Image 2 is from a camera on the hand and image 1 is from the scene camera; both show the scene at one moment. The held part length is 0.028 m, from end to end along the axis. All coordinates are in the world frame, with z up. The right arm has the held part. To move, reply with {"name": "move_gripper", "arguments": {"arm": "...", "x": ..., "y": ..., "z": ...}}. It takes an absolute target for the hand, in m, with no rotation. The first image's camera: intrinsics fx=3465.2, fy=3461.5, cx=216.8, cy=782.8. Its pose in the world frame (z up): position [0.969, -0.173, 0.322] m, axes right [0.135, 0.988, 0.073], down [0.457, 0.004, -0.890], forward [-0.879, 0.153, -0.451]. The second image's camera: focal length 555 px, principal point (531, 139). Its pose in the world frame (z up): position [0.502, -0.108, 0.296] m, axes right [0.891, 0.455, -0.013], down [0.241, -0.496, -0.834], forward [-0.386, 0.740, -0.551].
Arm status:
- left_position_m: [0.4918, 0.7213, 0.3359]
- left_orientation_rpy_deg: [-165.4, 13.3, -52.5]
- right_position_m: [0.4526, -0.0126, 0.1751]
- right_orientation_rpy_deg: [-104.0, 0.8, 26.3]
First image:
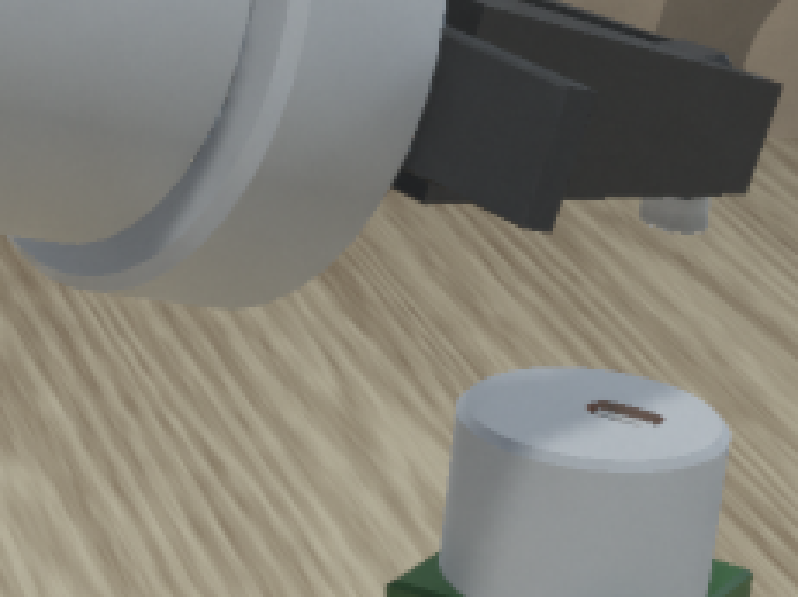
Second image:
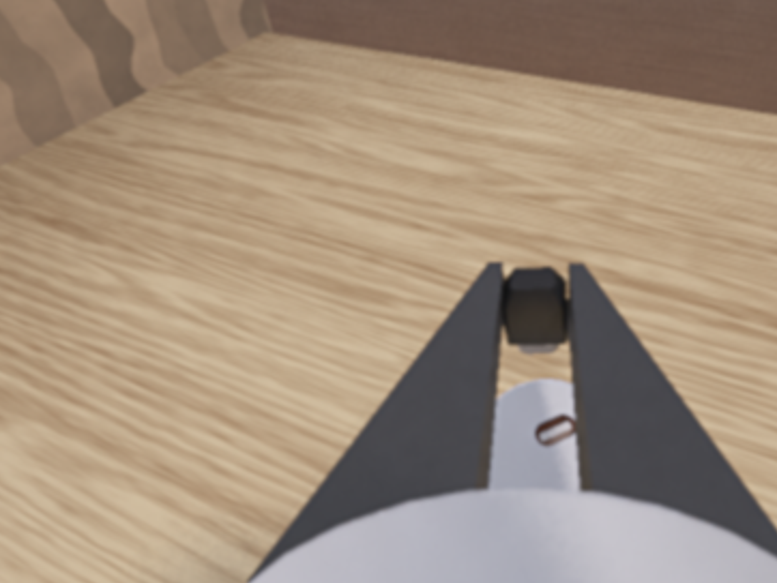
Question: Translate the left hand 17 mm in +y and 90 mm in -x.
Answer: {"name": "move_gripper", "arguments": {"arm": "left", "x": 0.4018, "y": 0.7383, "z": 0.3359}}
